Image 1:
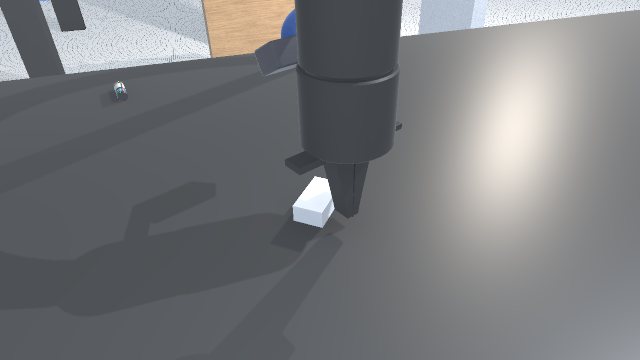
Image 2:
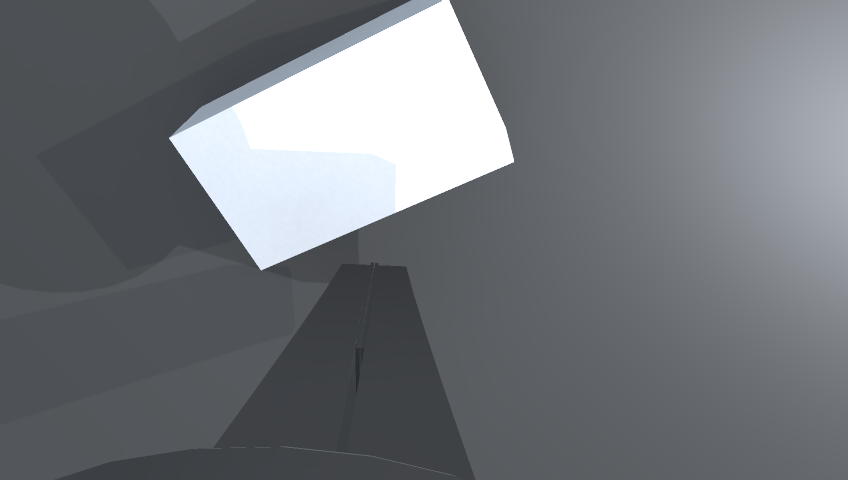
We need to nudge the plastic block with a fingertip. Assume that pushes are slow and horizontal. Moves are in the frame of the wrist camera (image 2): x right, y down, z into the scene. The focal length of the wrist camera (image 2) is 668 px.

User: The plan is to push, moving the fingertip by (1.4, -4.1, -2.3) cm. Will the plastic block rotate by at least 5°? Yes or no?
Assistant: Yes
